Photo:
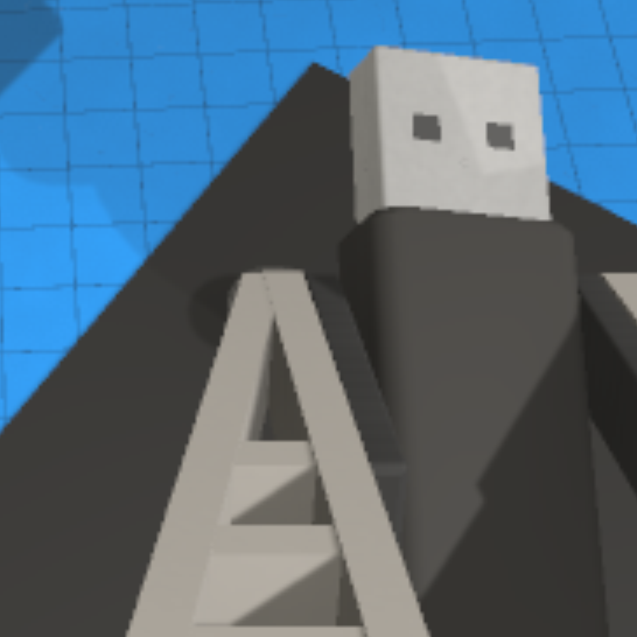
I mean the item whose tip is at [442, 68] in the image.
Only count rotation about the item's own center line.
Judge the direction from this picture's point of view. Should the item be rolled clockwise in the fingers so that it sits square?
no
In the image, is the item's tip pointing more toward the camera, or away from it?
away
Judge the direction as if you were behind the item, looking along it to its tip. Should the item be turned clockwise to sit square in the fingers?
no
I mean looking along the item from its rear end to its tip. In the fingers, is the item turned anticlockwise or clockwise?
clockwise
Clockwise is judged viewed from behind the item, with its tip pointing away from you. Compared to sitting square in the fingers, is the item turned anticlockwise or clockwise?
clockwise
